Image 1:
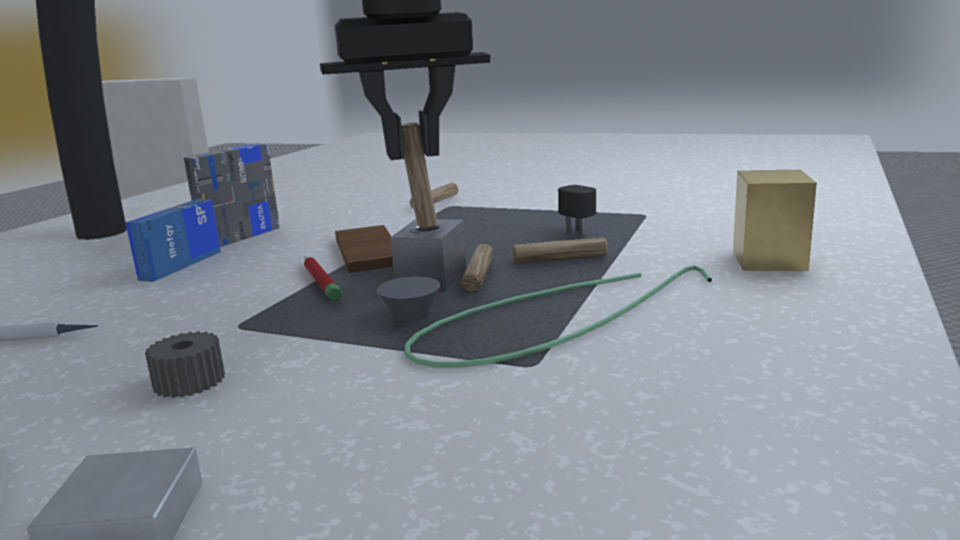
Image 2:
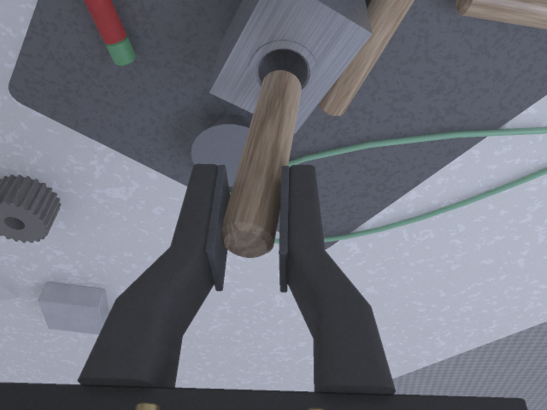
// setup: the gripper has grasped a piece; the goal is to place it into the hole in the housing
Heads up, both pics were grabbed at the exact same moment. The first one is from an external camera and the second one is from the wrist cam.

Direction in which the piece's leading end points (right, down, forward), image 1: [0.16, 0.93, 0.34]
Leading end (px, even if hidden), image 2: [282, 85]
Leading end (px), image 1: [427, 225]
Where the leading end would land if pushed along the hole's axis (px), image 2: [282, 81]
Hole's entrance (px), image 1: [427, 227]
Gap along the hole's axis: 2.6 mm

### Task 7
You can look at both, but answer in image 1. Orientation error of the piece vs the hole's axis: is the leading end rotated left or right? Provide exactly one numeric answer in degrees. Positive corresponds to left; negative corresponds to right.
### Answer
-5.8
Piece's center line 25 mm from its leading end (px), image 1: [421, 194]
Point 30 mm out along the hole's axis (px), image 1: [424, 190]
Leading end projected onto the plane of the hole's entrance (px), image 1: [427, 229]
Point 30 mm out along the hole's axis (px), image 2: [280, 120]
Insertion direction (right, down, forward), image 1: [0.06, 0.95, 0.31]

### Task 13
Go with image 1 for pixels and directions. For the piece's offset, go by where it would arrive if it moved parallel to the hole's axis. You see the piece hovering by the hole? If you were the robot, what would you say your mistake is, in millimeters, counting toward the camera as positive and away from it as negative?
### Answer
+3.8 mm

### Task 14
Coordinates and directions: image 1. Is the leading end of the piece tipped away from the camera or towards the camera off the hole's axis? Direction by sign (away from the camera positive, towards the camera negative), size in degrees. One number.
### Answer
1.4
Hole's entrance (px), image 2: [282, 73]
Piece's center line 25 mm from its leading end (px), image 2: [273, 124]

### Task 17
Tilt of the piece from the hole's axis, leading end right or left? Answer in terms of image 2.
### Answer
Right
